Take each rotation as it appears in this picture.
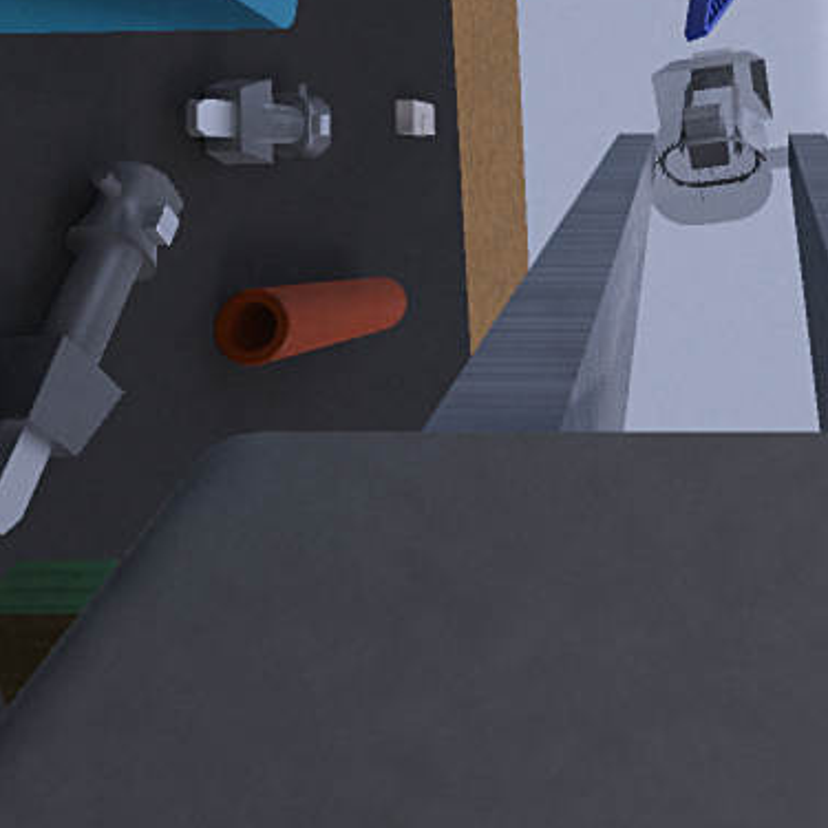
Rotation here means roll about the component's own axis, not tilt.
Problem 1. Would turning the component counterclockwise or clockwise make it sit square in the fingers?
clockwise
